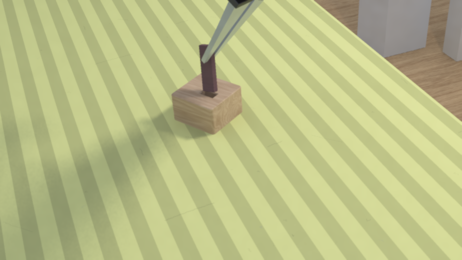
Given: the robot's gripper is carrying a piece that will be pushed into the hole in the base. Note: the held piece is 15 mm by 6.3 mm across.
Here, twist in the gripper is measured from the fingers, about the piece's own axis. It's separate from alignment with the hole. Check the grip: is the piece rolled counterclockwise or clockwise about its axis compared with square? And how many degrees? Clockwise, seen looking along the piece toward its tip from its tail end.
Can't tell exactly from this view: probably between 16° clockwise and 15° counterclockwise. A closer look or another angle would help.
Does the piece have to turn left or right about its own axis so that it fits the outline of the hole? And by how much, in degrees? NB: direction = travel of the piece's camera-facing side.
Unclear from this view: probably between 17° left and 14° right. A closer look or another angle would help.
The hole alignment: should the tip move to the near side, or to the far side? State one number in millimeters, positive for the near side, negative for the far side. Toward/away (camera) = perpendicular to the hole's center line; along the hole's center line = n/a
0.3
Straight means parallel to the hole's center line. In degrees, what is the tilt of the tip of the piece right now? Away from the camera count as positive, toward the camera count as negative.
-16°
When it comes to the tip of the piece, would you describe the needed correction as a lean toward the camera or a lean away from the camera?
Away
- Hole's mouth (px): (208, 93)
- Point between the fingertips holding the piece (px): (207, 59)
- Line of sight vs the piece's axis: 75°
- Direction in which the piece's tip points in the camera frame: [0.07, 0.94, 0.33]
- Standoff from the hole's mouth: 2.6 mm
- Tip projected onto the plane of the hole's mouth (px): (210, 93)
